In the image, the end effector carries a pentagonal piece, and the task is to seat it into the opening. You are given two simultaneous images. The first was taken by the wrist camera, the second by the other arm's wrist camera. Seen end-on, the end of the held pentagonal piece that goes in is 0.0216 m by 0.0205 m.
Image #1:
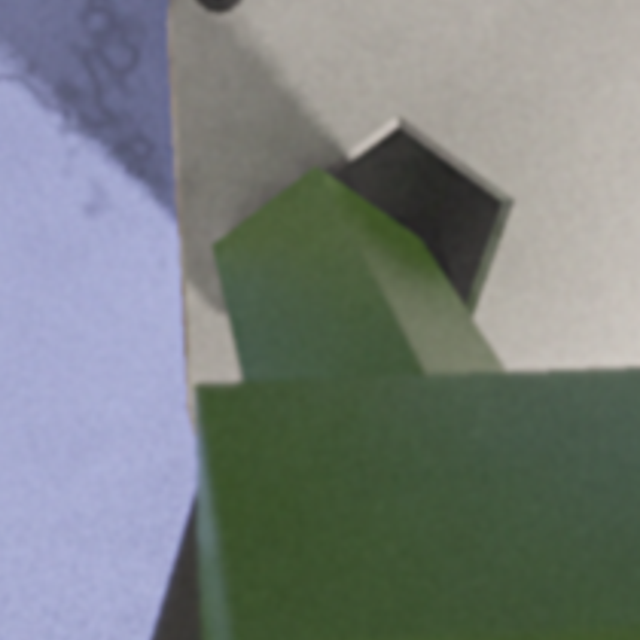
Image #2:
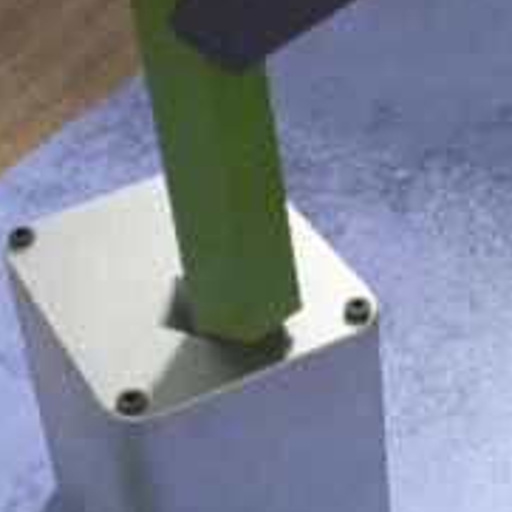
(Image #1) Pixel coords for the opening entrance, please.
(397, 238)
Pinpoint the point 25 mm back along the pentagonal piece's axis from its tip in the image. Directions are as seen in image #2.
(227, 201)
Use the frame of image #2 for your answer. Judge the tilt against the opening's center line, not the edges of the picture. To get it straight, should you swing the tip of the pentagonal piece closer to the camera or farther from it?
farther
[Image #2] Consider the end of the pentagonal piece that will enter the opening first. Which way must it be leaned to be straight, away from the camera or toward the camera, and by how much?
Away from the camera, 6.5°
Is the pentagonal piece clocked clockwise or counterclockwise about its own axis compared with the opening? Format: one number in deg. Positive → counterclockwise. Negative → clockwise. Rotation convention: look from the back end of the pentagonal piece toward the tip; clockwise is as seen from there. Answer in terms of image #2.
-0.7
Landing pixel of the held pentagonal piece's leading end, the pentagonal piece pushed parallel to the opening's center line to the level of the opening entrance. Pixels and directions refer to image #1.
(316, 267)
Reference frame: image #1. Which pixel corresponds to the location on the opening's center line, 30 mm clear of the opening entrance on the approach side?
(409, 322)
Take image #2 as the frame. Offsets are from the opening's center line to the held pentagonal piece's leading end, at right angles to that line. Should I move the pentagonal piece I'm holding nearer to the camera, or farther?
I should move it farther.
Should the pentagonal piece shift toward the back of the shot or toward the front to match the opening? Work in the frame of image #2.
Toward the back
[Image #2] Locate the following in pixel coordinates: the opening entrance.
(215, 302)
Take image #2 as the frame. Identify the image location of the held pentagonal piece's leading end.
(246, 309)
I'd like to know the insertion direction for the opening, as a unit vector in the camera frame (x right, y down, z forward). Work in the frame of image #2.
[0.07, 0.81, 0.58]
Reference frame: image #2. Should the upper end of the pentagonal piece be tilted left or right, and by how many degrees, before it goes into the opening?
Right, 2.3 degrees
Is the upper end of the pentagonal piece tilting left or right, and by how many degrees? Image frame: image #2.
Left, 2.3 degrees
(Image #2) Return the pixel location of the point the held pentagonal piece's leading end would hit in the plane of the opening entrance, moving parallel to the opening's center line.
(247, 321)
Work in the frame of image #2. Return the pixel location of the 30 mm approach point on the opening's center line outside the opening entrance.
(199, 182)
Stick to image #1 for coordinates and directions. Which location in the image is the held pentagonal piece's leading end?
(316, 274)
